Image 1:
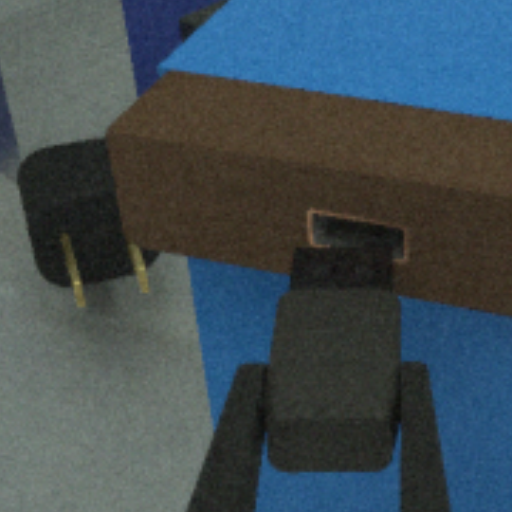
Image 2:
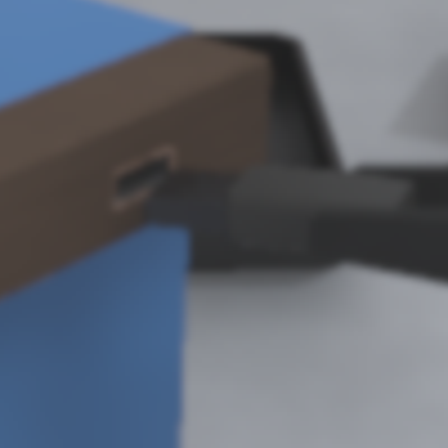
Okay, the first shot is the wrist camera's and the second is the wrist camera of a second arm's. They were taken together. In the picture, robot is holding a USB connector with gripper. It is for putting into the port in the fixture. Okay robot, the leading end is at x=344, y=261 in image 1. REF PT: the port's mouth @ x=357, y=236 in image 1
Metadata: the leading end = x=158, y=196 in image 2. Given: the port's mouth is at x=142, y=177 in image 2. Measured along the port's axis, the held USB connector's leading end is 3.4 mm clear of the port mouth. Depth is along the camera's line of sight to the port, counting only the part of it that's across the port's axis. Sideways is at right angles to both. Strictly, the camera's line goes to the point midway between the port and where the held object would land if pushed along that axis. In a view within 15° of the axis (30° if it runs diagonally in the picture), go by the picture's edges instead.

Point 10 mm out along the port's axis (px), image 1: x=327, y=282
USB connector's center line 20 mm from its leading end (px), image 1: x=336, y=355
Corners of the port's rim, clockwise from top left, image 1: x=310, y=212, x=403, y=228, x=404, y=260, x=313, y=243
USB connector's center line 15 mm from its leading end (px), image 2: x=259, y=205
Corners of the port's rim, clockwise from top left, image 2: x=114, y=175, x=169, y=150, x=169, y=180, x=113, y=206
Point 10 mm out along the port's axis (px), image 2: x=197, y=197
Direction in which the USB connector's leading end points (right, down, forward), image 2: [-0.93, -0.10, 0.35]
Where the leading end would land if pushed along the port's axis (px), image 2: x=139, y=189
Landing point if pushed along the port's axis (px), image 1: x=354, y=246
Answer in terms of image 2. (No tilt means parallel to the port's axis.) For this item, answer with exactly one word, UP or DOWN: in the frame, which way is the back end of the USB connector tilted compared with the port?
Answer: UP
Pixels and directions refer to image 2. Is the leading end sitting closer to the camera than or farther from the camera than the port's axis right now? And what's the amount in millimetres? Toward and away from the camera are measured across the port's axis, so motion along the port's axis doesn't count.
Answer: 0.4 mm farther
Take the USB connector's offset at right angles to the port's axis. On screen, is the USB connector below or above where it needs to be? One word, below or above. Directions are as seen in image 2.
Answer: below
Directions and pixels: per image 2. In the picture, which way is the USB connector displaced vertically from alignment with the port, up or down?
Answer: Down
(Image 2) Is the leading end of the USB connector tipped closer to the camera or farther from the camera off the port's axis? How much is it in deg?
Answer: 15° closer
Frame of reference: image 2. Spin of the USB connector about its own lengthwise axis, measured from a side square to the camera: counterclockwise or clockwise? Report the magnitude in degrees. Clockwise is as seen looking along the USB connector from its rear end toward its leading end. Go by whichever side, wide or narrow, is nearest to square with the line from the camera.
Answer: 22° counterclockwise
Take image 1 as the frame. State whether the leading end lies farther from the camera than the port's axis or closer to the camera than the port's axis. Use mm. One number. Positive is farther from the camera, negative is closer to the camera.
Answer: +1.7
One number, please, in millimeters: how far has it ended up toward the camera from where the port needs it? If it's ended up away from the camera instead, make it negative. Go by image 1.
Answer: -1.7 mm
